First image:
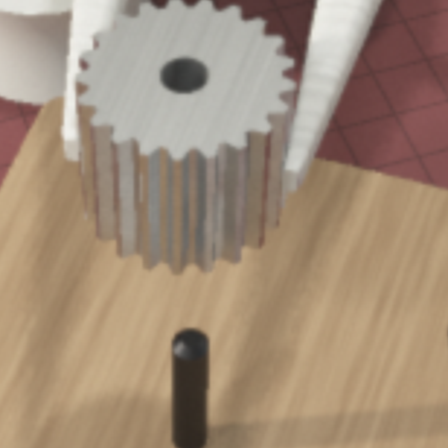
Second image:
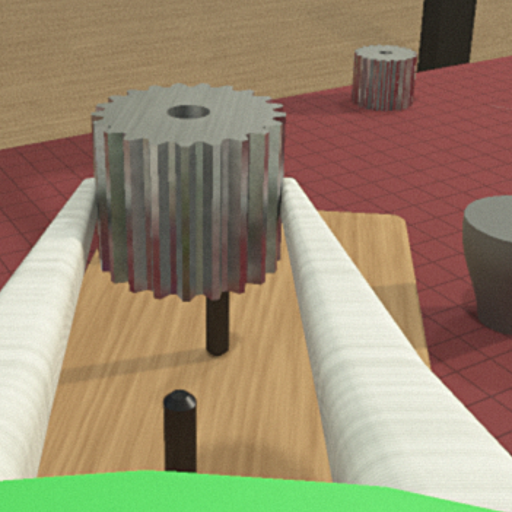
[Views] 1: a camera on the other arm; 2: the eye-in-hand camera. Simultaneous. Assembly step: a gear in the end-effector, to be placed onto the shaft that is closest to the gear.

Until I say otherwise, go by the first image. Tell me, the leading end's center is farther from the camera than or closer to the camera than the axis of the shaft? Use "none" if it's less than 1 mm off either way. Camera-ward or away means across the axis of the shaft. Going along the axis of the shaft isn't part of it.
farther

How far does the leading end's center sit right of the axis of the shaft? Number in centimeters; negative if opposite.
-0.1
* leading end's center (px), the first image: (183, 193)
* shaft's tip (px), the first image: (190, 338)
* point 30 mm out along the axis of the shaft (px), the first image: (192, 214)
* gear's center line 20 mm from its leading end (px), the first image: (184, 95)
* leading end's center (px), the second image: (189, 254)
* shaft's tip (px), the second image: (179, 394)
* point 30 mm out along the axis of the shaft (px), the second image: (177, 241)
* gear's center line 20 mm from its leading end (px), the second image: (188, 135)
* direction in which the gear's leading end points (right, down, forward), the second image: [0.01, 0.92, 0.39]
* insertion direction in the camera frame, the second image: [0.00, 0.92, 0.39]
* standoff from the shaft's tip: 3.0 cm
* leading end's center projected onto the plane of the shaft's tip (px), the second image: (190, 408)
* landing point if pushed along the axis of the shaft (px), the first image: (182, 316)

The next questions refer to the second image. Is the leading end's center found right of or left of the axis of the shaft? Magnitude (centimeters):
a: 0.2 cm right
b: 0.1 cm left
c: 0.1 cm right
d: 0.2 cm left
a

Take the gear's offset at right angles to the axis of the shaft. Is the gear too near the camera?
Yes

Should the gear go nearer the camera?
No
